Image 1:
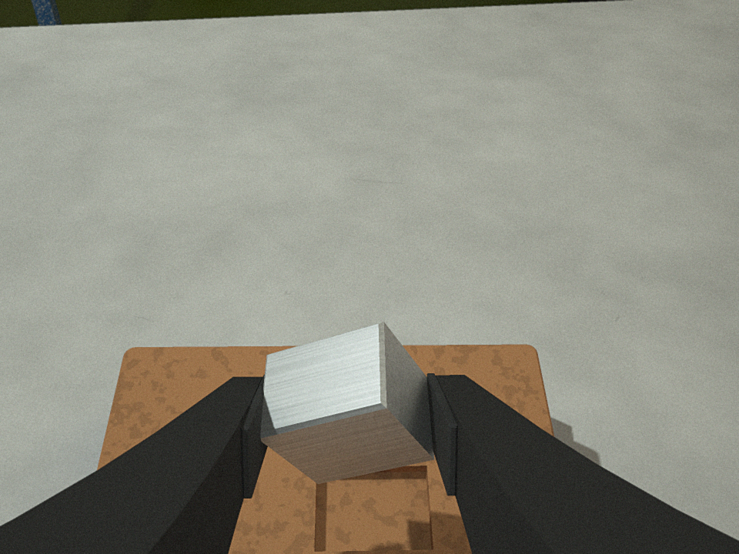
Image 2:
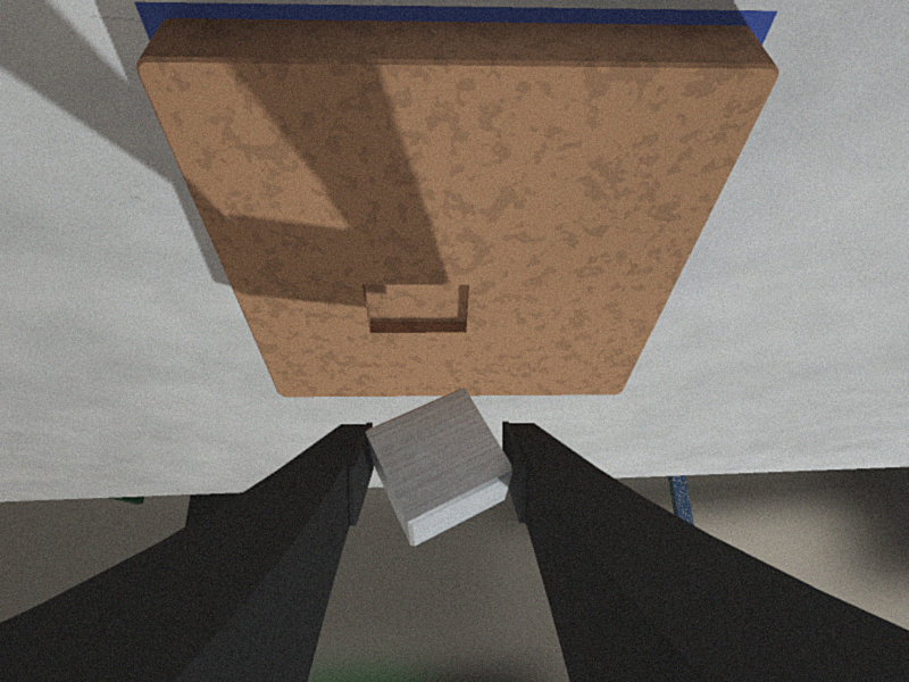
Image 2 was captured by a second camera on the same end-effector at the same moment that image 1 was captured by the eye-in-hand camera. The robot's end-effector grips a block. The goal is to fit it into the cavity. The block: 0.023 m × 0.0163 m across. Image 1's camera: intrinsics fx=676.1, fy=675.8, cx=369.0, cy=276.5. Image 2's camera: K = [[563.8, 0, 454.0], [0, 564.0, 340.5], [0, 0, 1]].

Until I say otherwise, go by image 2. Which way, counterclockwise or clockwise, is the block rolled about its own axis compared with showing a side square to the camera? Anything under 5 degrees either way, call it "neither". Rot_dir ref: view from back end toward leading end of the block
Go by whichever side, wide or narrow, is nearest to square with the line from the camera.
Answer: clockwise
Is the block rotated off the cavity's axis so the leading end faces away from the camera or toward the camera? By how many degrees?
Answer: toward, 1 degree
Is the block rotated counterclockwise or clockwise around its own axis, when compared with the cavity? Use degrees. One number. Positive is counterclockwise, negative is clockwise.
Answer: 0
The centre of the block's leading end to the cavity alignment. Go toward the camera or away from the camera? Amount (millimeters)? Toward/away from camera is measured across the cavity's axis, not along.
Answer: toward, 3.9 mm
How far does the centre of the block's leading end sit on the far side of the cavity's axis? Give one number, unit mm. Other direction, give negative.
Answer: 3.9
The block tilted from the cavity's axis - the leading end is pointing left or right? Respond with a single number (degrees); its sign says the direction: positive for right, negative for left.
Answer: -26
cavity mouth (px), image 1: (372, 506)
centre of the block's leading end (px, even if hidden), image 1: (375, 432)
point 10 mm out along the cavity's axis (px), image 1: (374, 490)
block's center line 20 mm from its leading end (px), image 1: (324, 382)
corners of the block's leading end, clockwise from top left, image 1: (325, 409), (426, 384), (431, 458), (323, 481)
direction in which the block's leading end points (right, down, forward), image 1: [0.42, 0.58, 0.70]
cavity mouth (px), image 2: (417, 310)
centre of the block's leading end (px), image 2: (416, 424)
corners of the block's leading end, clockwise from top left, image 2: (367, 429), (460, 388), (458, 419), (374, 457)
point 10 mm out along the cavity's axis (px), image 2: (416, 342)
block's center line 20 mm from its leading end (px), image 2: (458, 503)
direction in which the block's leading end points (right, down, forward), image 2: [-0.46, -0.74, 0.49]
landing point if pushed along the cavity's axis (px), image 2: (418, 320)
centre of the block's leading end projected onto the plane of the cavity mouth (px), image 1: (371, 489)
